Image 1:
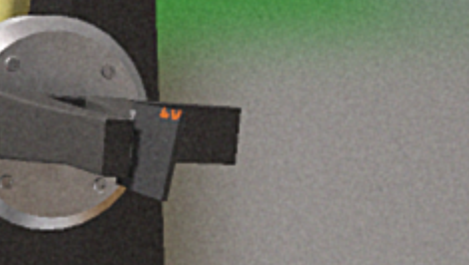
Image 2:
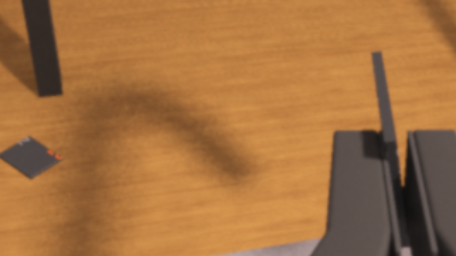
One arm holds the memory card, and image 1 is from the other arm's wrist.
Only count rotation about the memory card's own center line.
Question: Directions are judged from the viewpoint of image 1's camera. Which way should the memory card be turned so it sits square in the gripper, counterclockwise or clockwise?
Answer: Counterclockwise
